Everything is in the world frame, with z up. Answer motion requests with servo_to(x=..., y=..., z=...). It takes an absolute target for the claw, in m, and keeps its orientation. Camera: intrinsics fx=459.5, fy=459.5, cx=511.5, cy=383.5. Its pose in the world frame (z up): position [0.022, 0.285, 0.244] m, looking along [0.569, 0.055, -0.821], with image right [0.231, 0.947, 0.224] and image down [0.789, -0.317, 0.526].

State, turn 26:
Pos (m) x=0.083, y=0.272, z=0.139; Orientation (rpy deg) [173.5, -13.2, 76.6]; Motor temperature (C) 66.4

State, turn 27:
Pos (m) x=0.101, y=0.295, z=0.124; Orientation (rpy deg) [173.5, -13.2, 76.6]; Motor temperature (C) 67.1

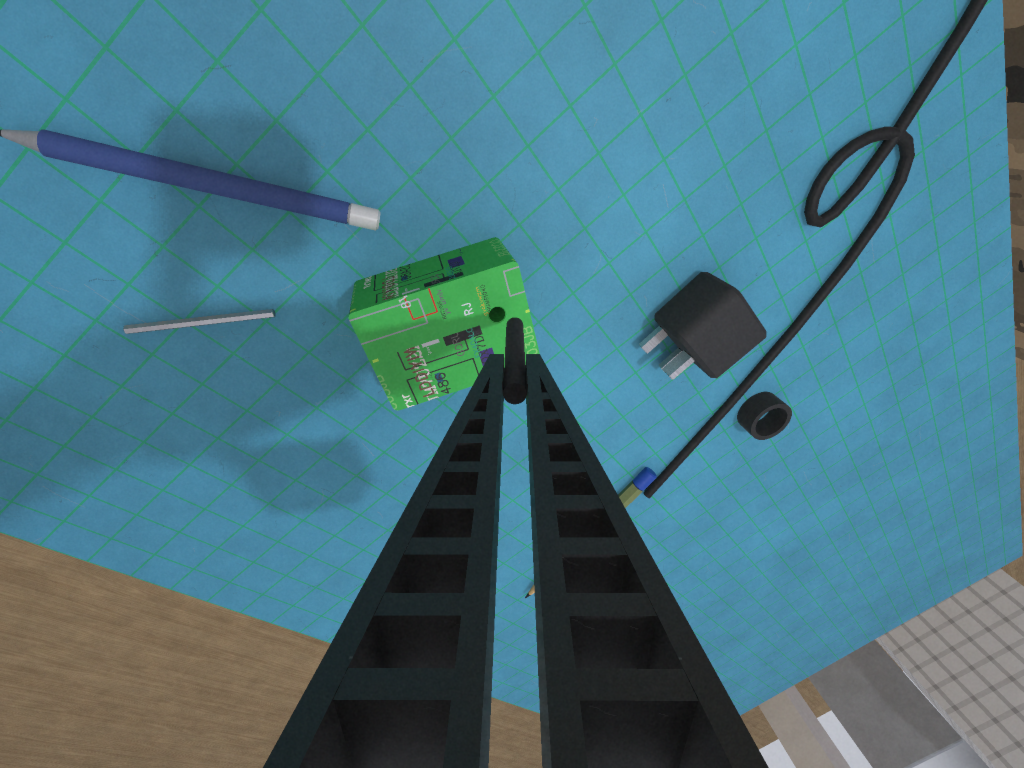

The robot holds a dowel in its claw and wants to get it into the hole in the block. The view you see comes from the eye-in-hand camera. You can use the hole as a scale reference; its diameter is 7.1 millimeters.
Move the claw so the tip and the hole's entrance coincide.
servo_to(x=0.103, y=0.291, z=0.106)
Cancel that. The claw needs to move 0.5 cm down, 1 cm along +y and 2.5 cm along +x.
servo_to(x=0.126, y=0.305, z=0.119)
